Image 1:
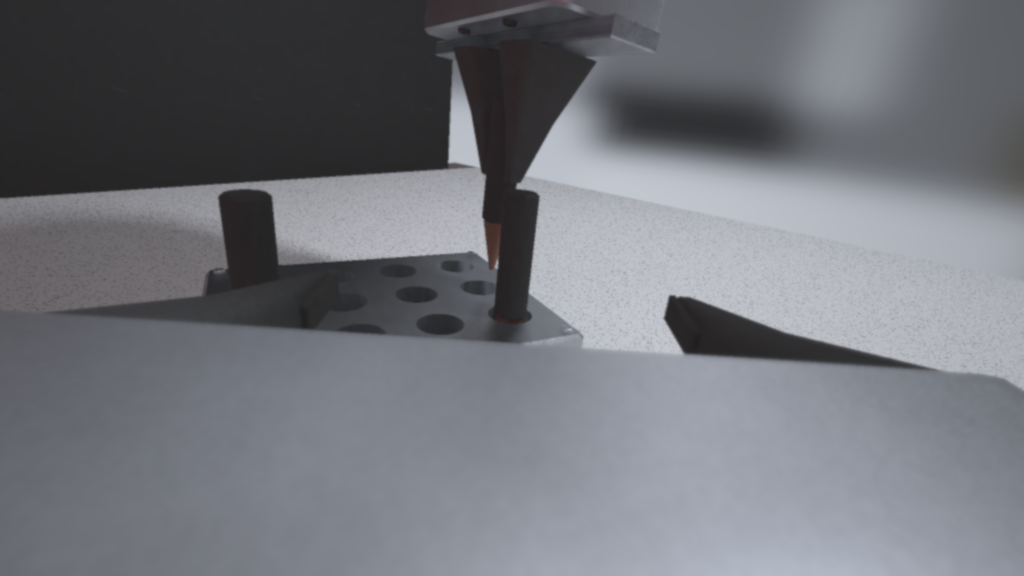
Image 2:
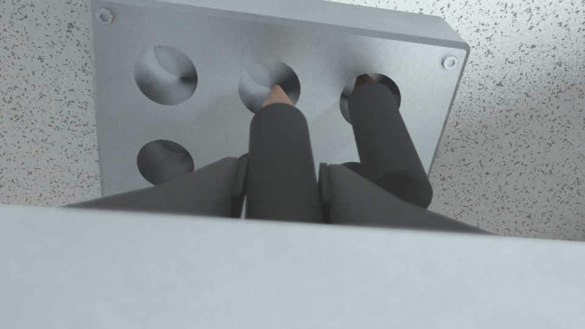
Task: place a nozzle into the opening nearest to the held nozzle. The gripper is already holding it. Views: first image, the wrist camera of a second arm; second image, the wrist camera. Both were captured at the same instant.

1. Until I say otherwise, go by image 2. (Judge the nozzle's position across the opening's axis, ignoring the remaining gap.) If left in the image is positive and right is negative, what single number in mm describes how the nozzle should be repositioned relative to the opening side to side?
+2.0 mm
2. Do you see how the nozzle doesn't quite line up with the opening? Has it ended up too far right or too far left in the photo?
It's ended up too far right.
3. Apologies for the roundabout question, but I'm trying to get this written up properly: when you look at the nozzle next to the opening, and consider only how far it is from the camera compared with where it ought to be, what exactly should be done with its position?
Move it farther from the camera
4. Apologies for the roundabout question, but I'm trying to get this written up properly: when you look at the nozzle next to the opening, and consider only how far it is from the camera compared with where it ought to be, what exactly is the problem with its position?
It's too close to the camera
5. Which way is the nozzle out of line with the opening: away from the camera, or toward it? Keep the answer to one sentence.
It is out of line toward the camera.
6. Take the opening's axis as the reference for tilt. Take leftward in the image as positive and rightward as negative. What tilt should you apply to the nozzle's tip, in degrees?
-3°
